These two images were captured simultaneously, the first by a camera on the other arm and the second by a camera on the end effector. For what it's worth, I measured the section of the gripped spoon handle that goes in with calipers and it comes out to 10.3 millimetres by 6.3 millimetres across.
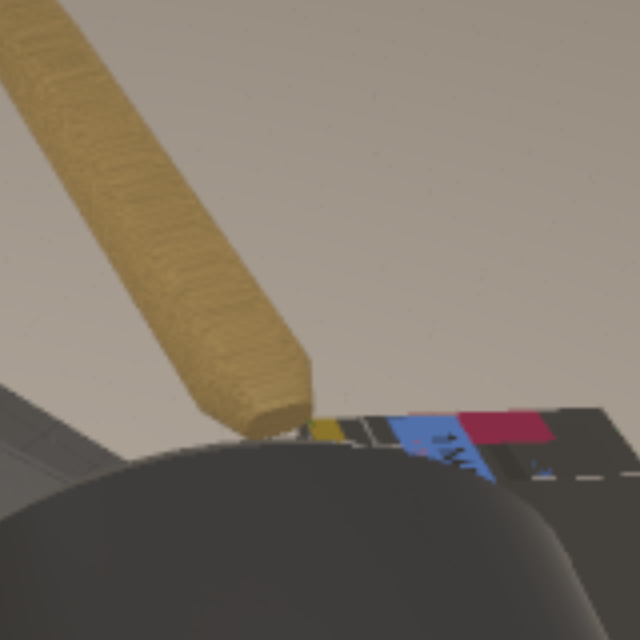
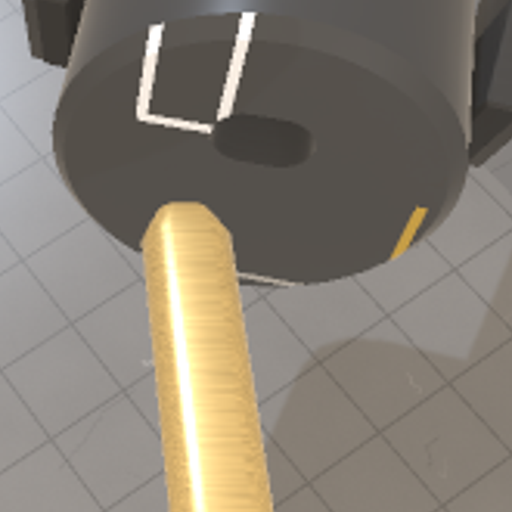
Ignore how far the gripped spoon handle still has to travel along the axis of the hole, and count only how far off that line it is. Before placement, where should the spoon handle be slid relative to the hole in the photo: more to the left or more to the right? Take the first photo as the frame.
It should be slid more to the left.
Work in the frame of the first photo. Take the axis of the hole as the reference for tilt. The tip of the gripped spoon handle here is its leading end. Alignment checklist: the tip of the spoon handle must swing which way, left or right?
left
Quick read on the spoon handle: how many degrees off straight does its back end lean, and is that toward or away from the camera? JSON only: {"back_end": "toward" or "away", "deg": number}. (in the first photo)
{"back_end": "toward", "deg": 7}
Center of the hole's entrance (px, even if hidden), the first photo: (221, 587)
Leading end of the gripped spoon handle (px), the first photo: (279, 421)
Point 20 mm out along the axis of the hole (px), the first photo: (163, 378)
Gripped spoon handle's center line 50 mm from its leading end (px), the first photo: (36, 49)
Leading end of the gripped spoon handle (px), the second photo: (182, 213)
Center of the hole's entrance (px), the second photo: (261, 141)
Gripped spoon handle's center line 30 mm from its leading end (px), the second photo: (212, 443)
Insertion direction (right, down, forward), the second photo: [0.24, -0.83, 0.50]
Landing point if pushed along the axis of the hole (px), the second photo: (200, 123)
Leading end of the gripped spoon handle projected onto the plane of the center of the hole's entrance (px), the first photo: (331, 573)
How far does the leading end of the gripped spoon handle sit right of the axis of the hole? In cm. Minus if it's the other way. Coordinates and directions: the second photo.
-0.77
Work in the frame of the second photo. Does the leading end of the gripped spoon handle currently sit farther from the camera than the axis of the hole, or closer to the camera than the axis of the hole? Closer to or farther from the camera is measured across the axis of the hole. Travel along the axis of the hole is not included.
Closer
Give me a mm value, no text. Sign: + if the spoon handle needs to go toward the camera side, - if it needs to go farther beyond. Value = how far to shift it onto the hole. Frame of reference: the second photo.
-1.7
